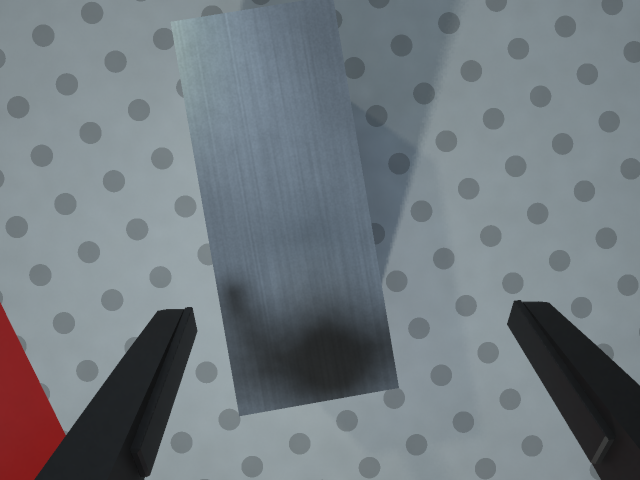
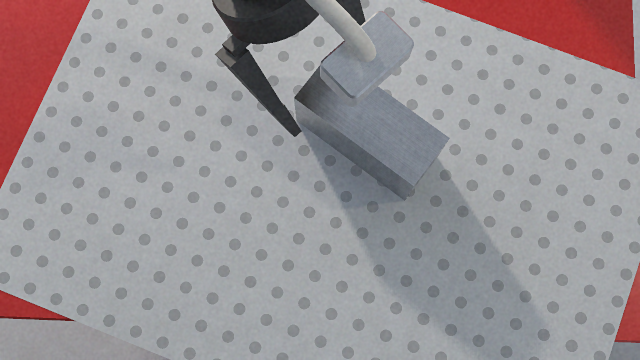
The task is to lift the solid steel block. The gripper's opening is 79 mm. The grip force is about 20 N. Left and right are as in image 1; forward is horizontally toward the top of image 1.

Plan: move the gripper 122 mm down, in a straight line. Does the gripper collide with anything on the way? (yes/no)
yes

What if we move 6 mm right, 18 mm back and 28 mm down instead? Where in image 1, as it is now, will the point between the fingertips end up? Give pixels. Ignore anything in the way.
(364, 355)

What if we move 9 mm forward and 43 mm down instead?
(341, 265)

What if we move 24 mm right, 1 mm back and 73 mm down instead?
(391, 284)

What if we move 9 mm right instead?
(388, 315)

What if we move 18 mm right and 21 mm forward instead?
(423, 233)

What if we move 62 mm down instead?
(338, 285)

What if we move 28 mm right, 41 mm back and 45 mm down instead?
(419, 403)

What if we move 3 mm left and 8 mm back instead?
(342, 346)
